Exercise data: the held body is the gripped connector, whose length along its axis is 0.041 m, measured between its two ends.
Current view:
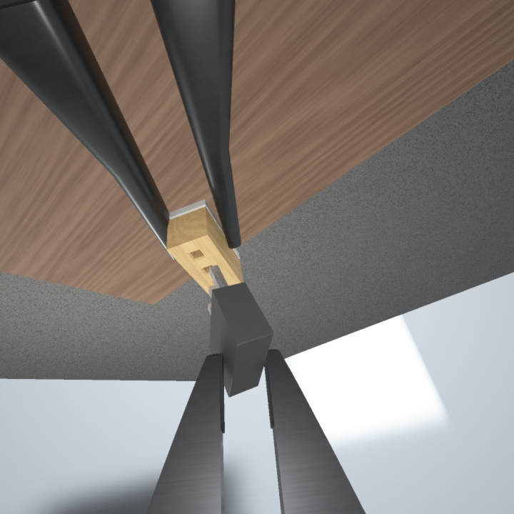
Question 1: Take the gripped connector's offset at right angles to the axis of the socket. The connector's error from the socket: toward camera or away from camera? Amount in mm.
Away from camera, 1.9 mm.

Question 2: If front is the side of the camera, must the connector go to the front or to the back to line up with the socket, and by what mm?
To the front, 1.9 mm.

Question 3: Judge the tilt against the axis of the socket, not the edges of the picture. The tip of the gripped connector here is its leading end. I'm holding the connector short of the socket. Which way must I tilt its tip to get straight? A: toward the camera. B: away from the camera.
A

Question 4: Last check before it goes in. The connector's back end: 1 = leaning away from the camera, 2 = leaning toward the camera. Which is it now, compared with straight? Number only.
2

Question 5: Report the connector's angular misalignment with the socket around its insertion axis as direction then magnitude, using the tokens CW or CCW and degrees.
CW 29

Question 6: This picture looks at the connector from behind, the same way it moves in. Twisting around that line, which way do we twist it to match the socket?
Counterclockwise.

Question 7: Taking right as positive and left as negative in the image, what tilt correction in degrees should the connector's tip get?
16°

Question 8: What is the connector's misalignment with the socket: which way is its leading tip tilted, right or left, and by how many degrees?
Left, 16 degrees

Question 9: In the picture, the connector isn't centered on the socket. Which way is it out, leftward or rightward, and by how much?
Rightward, 0.8 mm

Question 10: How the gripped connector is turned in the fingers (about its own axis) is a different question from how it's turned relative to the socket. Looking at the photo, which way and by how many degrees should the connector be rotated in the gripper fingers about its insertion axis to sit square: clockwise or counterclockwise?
counterclockwise, 8°

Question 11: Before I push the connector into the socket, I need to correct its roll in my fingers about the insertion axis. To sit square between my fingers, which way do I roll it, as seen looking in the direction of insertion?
Counterclockwise

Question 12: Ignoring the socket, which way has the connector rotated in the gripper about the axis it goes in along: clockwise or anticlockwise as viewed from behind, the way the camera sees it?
clockwise
